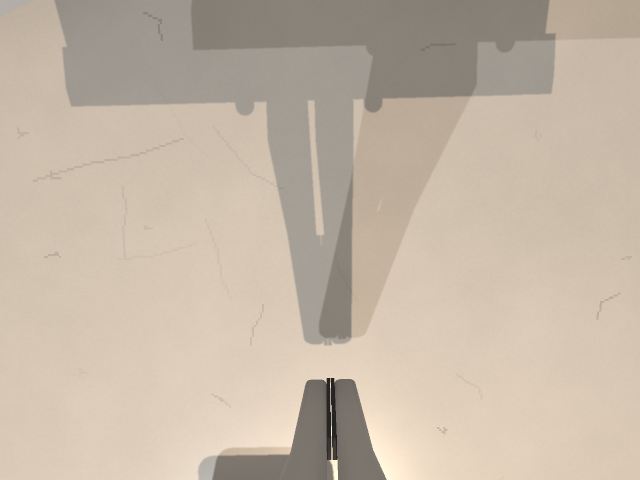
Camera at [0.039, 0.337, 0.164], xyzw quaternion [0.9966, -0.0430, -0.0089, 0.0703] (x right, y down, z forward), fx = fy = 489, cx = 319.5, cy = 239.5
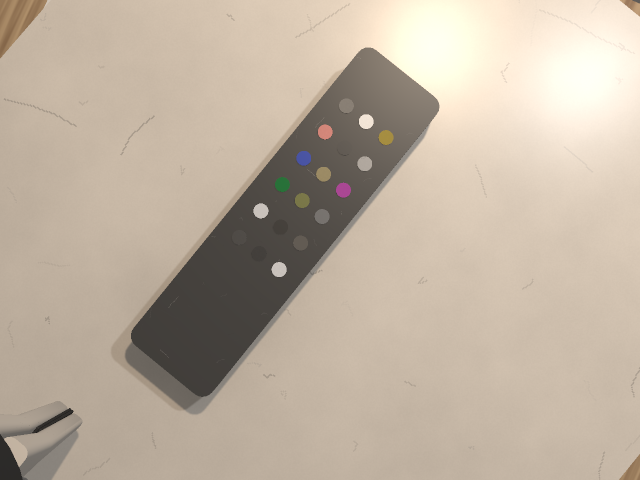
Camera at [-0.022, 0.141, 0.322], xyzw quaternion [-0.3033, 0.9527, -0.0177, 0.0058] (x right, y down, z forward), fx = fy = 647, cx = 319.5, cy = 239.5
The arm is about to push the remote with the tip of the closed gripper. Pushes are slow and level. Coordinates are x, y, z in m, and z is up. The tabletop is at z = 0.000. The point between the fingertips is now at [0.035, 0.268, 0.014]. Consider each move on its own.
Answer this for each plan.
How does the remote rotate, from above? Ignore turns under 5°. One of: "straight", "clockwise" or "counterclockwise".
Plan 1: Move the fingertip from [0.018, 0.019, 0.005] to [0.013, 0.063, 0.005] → straight
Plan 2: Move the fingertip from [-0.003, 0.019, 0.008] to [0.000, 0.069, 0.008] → straight
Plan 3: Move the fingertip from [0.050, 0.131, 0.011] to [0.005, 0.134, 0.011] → straight
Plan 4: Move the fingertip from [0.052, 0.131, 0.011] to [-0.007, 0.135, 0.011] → straight
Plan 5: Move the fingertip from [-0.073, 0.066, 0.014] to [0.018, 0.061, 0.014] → counterclockwise
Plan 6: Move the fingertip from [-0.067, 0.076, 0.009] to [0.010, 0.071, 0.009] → counterclockwise
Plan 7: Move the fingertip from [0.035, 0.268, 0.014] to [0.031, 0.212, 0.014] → straight
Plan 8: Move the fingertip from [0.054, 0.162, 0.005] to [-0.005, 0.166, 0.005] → counterclockwise
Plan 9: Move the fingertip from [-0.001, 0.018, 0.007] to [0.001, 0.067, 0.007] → straight
